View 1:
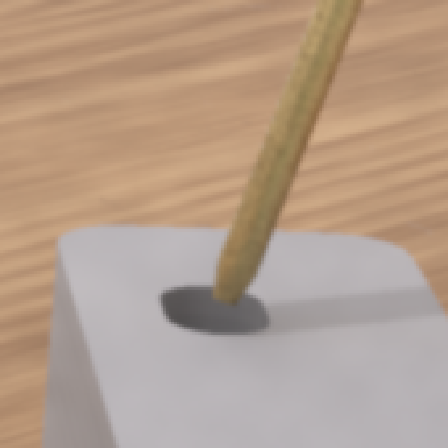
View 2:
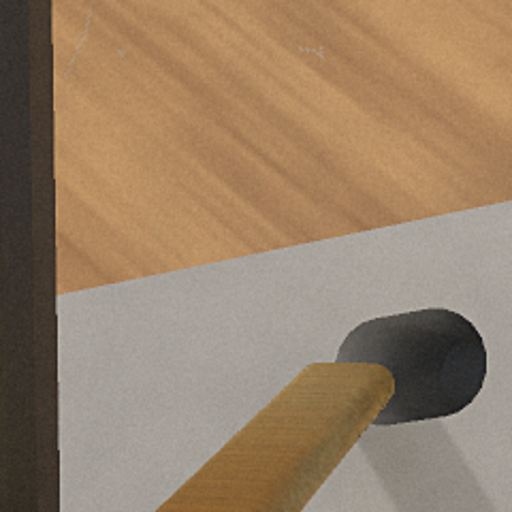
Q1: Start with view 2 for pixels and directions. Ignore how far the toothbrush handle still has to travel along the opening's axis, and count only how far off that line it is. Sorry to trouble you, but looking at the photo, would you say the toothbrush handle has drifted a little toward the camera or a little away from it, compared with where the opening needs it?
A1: away
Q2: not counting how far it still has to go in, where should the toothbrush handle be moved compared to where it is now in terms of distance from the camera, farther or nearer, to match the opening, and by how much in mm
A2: nearer, 5.2 mm
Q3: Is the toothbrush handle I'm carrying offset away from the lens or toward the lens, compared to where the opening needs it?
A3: It's offset away from the lens.
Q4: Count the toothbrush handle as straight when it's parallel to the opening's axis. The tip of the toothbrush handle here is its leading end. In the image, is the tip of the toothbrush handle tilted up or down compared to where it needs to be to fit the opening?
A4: up
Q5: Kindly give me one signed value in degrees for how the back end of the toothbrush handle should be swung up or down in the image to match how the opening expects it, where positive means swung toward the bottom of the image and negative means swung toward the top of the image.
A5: -15°
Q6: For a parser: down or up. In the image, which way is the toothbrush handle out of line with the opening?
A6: down
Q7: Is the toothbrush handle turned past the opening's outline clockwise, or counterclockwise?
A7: clockwise
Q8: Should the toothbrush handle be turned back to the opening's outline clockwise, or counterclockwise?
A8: counterclockwise
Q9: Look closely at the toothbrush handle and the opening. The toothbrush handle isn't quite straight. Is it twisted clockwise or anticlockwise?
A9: clockwise
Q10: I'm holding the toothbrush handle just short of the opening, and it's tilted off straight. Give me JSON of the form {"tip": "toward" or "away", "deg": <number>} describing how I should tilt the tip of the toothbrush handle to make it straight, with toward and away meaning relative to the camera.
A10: {"tip": "toward", "deg": 11}
